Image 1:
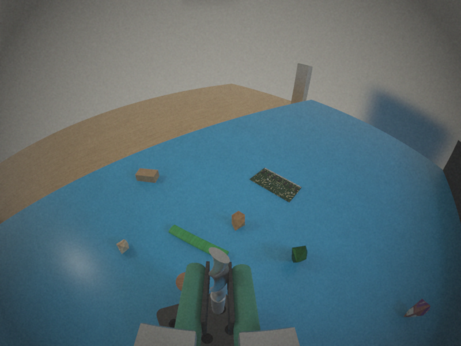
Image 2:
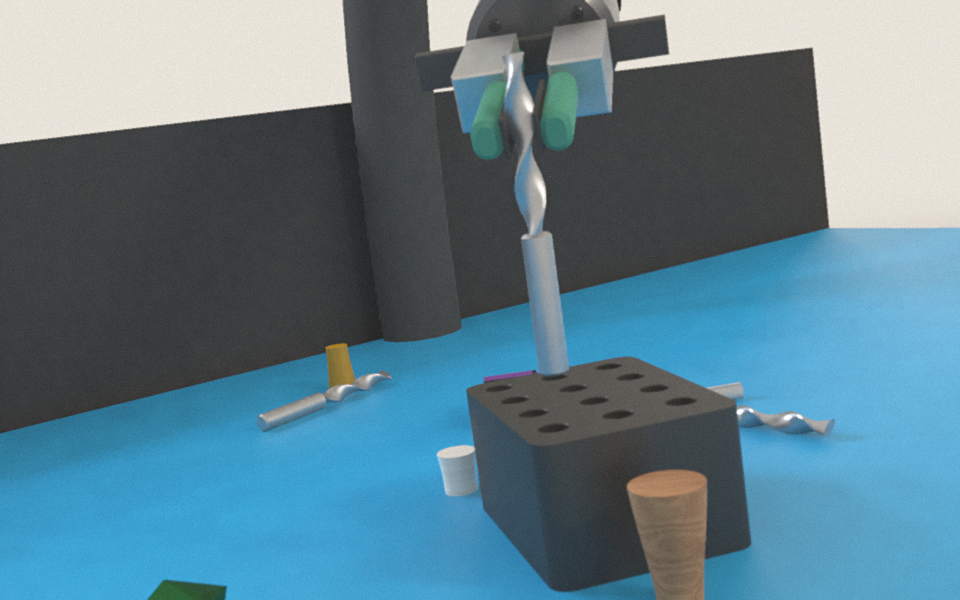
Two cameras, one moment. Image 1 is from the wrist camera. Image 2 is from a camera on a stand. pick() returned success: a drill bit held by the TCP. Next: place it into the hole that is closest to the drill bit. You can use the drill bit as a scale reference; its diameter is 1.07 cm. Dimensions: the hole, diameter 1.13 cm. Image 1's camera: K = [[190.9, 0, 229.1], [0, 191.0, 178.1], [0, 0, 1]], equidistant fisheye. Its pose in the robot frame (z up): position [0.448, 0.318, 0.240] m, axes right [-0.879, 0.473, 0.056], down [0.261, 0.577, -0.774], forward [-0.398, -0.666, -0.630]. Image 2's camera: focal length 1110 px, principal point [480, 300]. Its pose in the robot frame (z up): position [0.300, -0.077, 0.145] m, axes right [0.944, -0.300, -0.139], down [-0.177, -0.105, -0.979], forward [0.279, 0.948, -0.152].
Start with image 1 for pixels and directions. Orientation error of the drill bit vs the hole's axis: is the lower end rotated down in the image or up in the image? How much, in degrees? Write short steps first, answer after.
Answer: Lower end at [217, 308]
50 mm back along its center line: [218, 295]
If it were straight, that would be at [218, 295]
The difference has a component of 0.0 px down in the image
At about 1.33 px/mm, that's 0.0 / 1.33 = 0.0 mm
Its rear end leans asin(0.0 / 50) = 0° that way
So: 0 degrees
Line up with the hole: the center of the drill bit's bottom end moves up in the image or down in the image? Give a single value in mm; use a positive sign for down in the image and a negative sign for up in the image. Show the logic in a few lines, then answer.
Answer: Lower end at [217, 308], hole at [220, 308]
Gap along the axis ≈ 18.5 mm
Pushed straight in, it lands at [217, 312]
Its miss has a component of 3.8 px down in the image
Scale that way ≈ 0.91 px/mm
Offset = 3.8 / 0.91 = 4.2 mm
So: -4.2
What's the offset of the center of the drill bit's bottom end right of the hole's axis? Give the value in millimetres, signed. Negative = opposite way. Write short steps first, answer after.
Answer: Lower end at [217, 308], hole at [220, 308]
Gap along the axis ≈ 18.5 mm
Pushed straight in, it lands at [217, 312]
Its miss has a component of 2.4 px left
Scale that way ≈ 1.01 px/mm
Offset = 2.4 / 1.01 = 2.4 mm
So: -2.4
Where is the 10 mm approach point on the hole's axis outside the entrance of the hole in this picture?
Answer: [220, 306]
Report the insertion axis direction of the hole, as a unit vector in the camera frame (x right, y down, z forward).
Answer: [-0.06, 0.77, 0.63]
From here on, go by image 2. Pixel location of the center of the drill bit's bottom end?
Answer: [554, 373]
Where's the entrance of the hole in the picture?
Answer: [553, 427]
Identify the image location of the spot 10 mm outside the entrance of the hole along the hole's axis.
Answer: [549, 400]
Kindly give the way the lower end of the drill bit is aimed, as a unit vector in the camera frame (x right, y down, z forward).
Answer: [0.14, 0.98, 0.15]
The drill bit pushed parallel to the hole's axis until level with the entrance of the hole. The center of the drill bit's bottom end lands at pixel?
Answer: [561, 423]
